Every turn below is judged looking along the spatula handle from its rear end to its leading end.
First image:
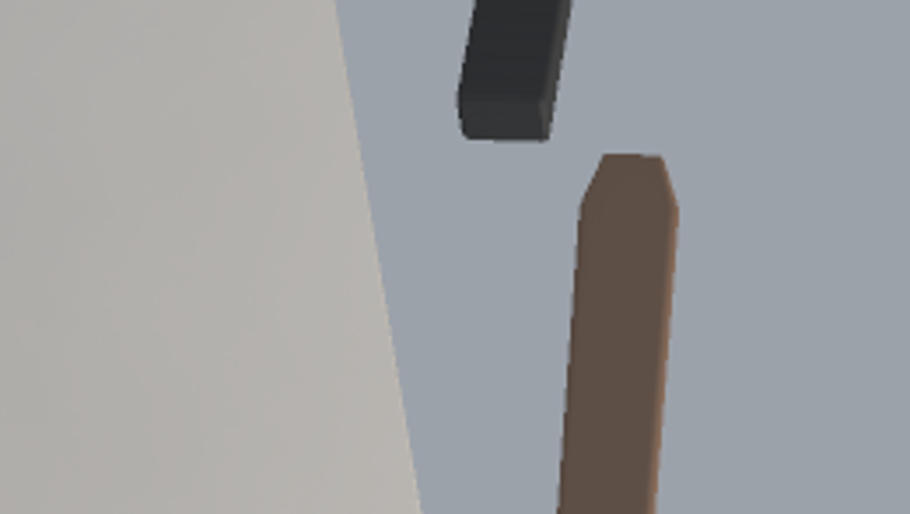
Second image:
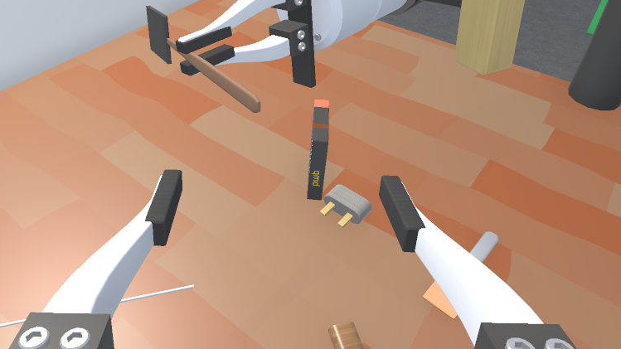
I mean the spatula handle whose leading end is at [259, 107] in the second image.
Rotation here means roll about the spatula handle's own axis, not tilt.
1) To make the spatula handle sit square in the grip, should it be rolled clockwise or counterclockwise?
Clockwise
